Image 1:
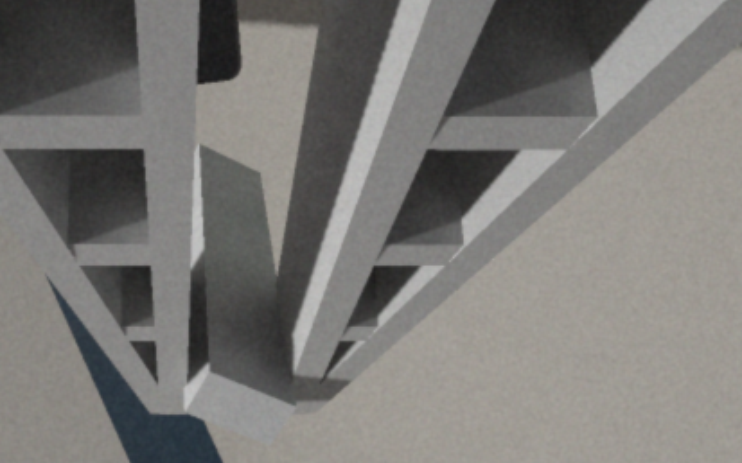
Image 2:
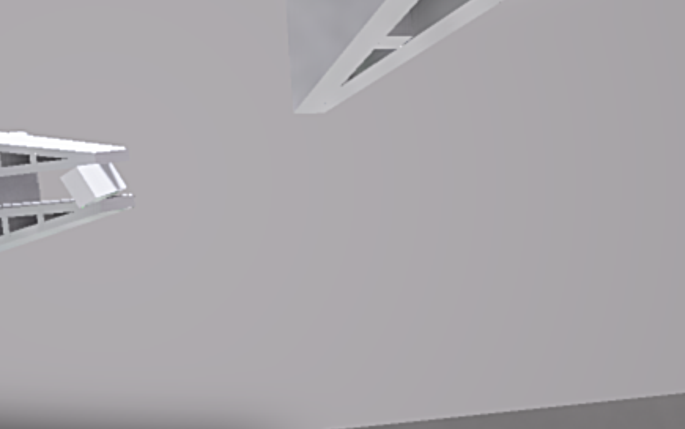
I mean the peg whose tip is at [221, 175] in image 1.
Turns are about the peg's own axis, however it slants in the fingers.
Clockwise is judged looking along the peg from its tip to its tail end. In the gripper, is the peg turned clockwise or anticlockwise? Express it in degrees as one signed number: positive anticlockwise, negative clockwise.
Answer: +26
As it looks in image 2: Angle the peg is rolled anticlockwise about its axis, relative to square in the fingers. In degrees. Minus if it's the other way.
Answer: +26
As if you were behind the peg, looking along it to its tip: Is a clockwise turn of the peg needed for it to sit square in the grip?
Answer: No
